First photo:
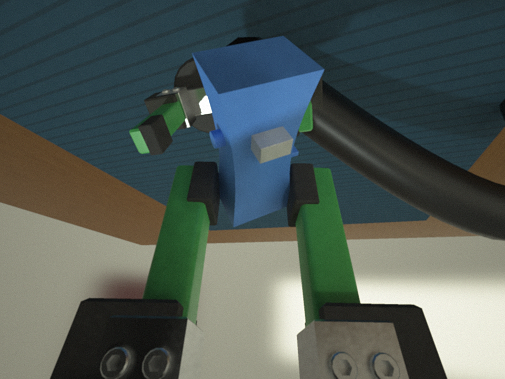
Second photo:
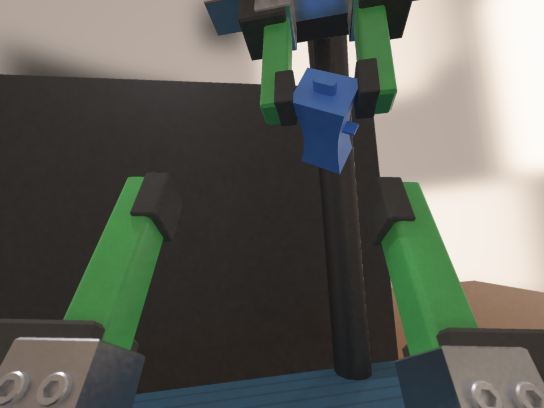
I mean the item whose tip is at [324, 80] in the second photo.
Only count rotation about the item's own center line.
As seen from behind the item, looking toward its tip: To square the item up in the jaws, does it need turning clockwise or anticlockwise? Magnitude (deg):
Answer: 25° clockwise

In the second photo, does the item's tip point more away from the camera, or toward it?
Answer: Toward
